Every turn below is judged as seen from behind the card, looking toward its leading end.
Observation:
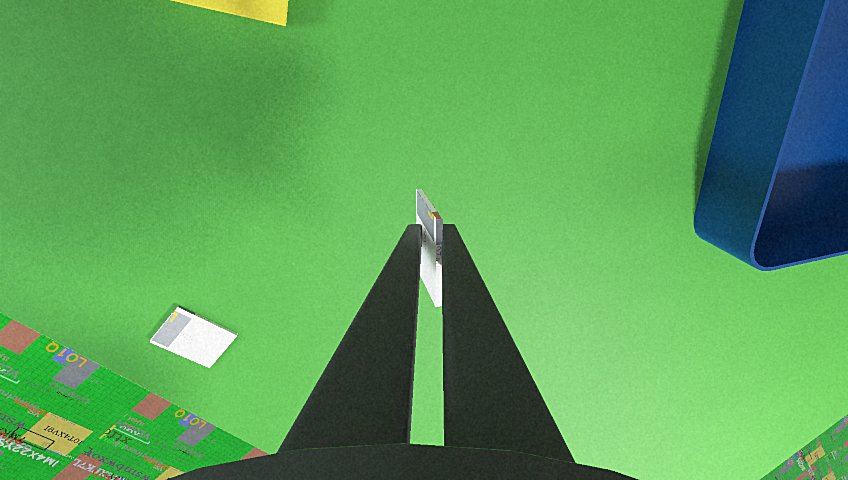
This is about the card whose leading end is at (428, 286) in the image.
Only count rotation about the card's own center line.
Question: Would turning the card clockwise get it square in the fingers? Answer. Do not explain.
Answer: yes
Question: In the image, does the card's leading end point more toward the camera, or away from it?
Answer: away
